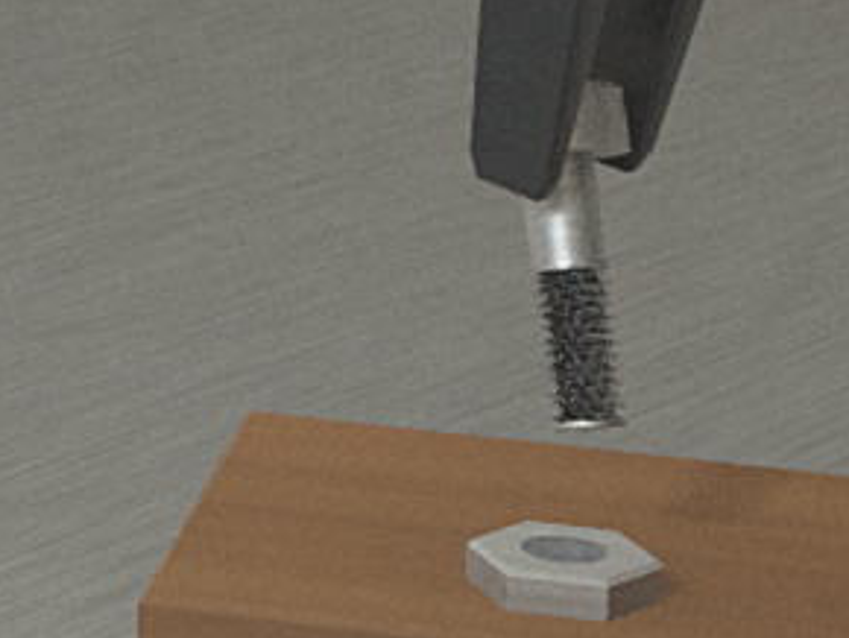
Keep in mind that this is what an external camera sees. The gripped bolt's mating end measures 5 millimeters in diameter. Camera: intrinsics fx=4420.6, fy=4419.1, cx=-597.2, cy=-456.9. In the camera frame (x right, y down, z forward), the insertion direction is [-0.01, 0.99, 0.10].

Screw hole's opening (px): [565, 549]
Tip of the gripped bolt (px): [590, 428]
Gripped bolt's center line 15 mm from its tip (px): [560, 194]
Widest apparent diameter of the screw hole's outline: 90 px
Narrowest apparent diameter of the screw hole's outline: 27 px
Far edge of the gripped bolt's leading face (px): [592, 429]
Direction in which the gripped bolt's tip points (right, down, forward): [0.07, 0.97, -0.24]
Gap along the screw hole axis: 8 mm
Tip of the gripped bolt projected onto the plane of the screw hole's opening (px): [586, 546]

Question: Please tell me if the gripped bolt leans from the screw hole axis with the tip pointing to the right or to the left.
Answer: Right

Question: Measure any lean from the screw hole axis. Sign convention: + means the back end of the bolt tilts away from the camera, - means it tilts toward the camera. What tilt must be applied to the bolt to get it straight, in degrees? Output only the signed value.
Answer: -18

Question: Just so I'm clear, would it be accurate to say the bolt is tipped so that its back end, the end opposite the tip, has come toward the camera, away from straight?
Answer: No

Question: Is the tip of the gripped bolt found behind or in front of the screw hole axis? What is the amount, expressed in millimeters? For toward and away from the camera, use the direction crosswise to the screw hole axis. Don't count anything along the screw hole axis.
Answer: Behind, 1 mm

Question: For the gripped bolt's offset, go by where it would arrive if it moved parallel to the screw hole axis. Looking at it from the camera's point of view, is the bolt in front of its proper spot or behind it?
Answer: behind
